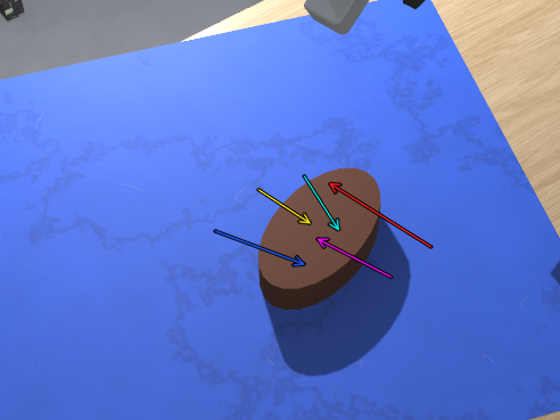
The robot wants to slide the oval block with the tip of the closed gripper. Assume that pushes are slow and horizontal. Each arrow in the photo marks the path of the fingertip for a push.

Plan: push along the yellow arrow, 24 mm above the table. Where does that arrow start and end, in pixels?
From [258, 189] to [309, 222]

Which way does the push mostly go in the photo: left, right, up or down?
right

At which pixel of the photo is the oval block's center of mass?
[320, 236]

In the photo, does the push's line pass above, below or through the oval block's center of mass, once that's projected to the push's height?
Through it

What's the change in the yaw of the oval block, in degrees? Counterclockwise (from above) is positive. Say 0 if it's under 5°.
0
